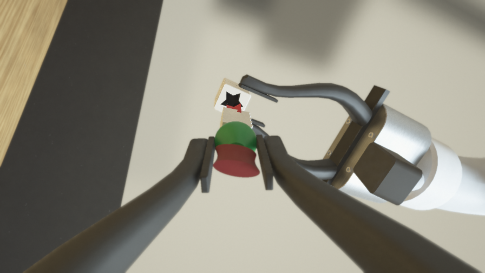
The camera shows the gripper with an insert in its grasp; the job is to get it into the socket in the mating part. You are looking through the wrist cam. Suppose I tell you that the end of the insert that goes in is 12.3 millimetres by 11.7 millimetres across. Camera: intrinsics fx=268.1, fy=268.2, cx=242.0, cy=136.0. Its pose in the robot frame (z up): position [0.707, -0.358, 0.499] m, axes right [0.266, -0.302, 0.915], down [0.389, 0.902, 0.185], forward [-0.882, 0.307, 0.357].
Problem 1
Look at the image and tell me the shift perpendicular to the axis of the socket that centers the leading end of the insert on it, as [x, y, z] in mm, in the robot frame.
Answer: [0.0, 0.8, 0.0]

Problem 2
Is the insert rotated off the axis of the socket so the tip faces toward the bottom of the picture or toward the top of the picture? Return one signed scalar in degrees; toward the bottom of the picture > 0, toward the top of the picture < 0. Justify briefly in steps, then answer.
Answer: Tip at [234, 111]
50 mm back along its center line: [235, 148]
If it were straight, that would be at [240, 145]
The difference has a component of 2.9 px toward the bottom of the picture
At about 2.43 px/mm, that's 2.9 / 2.43 = 1.2 mm
Its tail end leans asin(1.2 / 50) = 1° that way, so its tip points toward the top of the picture
So: -1

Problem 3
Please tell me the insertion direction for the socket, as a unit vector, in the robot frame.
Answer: [-0.98, 0.00, 0.20]

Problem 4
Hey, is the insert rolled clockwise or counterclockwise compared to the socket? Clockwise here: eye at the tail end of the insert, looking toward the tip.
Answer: counterclockwise
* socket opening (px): [232, 101]
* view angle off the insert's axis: 16°
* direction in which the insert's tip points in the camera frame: [-0.04, -0.37, 0.93]
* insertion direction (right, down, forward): [-0.07, -0.34, 0.94]

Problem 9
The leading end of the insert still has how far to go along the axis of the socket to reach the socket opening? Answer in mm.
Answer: Hard to tell from nearly end-on: roughly 26 to 44 mm. A side view would settle it.
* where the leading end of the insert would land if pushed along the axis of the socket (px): [232, 100]
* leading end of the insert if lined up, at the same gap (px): [234, 113]
